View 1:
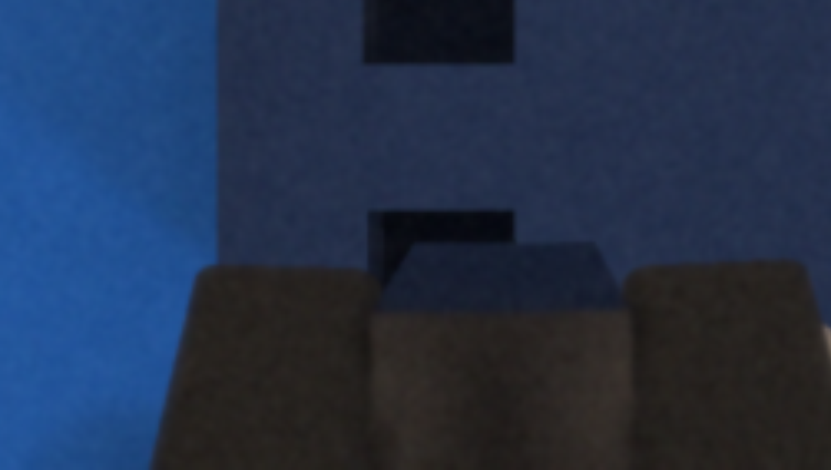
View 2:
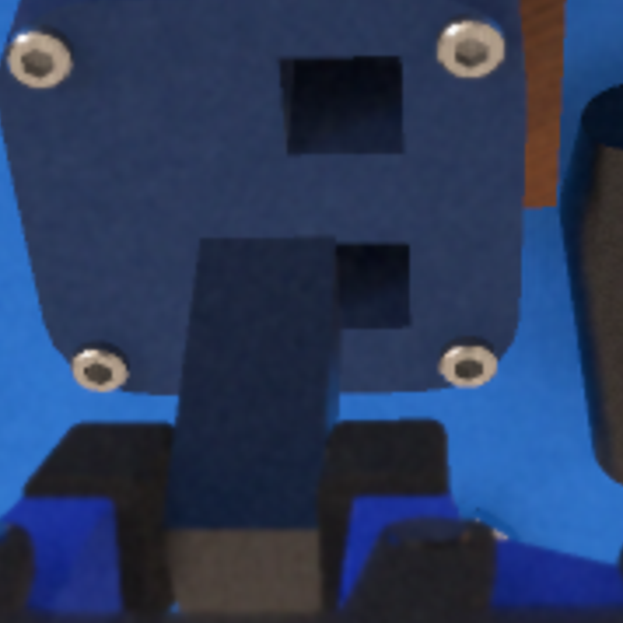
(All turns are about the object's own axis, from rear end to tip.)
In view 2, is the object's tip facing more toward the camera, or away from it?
away
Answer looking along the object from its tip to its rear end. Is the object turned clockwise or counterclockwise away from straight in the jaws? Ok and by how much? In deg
0 deg
